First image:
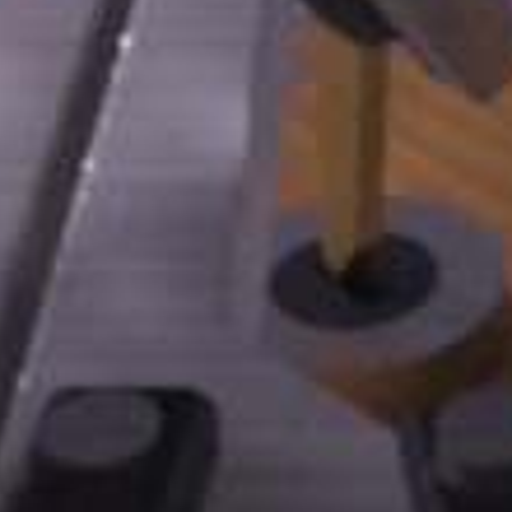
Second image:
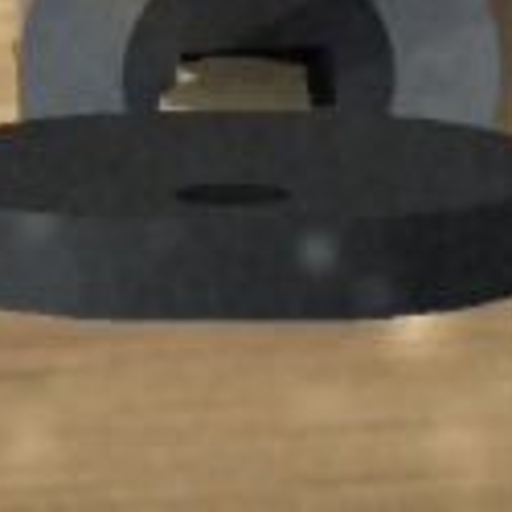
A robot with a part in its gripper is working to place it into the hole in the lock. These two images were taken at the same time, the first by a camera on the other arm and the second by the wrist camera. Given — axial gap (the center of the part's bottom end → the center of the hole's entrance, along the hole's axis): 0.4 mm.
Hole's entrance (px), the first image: (354, 278)
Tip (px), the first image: (345, 266)
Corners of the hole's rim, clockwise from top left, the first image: (312, 264), (346, 250), (397, 292), (363, 308)
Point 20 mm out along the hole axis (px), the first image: (331, 34)
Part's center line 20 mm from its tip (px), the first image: (354, 4)
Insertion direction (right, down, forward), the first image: [0.04, 0.91, 0.42]
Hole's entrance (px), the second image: (258, 78)
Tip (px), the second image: (232, 82)
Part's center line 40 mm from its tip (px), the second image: (232, 267)
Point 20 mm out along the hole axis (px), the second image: (297, 240)
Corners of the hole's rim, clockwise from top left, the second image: (180, 51), (334, 43), (336, 105), (183, 113)
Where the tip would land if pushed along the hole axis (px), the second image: (231, 79)
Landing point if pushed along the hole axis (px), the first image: (345, 270)

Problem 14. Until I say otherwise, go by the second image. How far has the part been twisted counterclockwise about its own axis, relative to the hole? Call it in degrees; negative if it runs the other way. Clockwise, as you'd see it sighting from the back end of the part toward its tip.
-2

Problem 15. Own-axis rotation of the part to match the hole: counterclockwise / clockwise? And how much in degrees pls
Counterclockwise, 2°

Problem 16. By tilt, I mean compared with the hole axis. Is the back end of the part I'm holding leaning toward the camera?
Yes.

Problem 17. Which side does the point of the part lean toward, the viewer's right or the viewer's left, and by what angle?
The viewer's right, 2°

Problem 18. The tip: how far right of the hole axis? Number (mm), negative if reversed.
-1.2

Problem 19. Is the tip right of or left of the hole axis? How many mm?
Left, 1.2 mm

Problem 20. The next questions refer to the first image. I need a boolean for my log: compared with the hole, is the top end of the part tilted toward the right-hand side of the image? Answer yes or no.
yes

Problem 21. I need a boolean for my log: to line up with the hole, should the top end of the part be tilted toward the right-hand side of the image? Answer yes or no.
no
